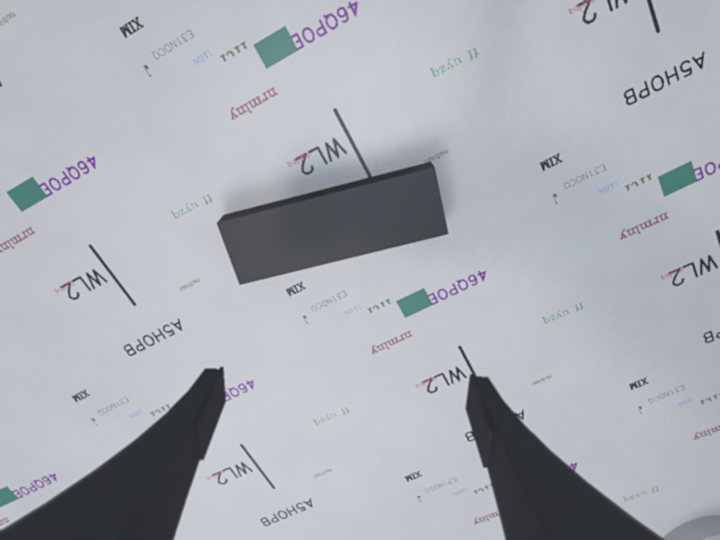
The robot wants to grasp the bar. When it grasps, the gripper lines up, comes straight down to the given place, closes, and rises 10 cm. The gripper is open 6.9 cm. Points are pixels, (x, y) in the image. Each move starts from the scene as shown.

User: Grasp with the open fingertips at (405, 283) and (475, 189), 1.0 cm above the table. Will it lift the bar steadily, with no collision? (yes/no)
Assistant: no

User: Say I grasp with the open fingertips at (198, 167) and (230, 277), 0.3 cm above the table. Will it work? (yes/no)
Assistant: no

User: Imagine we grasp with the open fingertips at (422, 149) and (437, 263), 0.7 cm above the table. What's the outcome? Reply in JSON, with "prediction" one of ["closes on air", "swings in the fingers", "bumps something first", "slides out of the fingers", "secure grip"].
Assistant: {"prediction": "secure grip"}

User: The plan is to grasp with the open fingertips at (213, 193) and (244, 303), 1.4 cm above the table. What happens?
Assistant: It's held firmly, and lifts cleanly.

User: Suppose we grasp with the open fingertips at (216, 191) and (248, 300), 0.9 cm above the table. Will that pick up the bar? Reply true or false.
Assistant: true

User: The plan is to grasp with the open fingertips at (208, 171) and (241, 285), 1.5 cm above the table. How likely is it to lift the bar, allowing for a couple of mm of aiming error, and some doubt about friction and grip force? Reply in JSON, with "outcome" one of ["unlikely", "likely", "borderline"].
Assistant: {"outcome": "borderline"}

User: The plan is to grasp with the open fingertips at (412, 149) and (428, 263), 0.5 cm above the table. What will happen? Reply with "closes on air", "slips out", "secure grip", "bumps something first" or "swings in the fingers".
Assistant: secure grip

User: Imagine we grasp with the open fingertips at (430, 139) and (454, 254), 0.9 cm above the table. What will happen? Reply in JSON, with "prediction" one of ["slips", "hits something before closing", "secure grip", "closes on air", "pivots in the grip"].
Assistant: {"prediction": "secure grip"}

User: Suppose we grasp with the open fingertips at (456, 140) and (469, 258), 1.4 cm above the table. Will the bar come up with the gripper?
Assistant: No

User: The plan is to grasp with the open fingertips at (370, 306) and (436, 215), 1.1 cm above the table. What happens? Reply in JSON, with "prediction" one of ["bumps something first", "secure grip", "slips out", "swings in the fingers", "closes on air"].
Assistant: {"prediction": "bumps something first"}

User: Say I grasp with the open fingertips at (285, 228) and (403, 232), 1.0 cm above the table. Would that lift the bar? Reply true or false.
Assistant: false
